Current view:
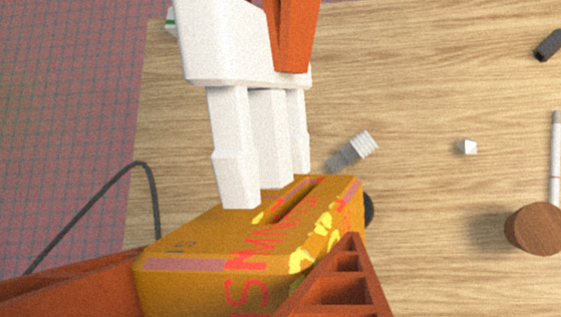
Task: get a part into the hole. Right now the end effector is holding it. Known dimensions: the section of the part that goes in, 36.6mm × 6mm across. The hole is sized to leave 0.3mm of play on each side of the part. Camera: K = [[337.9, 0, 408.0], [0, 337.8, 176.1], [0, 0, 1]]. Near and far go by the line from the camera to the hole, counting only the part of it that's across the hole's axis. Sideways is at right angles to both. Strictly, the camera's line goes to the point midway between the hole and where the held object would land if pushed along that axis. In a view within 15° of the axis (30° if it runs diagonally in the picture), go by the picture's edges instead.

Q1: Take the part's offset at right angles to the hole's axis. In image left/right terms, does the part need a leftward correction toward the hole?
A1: No
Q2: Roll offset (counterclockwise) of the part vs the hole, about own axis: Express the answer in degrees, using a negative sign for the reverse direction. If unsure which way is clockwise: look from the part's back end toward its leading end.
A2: 0.7
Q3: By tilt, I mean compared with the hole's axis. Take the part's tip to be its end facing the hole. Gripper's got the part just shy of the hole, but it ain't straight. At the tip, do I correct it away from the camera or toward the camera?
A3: Away
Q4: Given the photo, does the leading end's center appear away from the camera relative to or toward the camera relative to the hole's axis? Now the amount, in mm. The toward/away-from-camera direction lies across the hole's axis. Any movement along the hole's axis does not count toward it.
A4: Toward, 11.0 mm
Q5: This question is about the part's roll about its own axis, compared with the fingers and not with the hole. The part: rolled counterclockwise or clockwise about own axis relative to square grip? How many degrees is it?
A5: Counterclockwise, 9.6°
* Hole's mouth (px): (294, 195)
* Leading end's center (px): (275, 185)
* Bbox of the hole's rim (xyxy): [247, 176, 326, 224]
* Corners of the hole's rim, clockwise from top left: (247, 223), (306, 176), (326, 176), (277, 224)
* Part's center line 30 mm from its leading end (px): (260, 48)
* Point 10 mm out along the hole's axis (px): (290, 159)
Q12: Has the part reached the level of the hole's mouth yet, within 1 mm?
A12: No
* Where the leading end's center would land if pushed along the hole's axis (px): (278, 212)
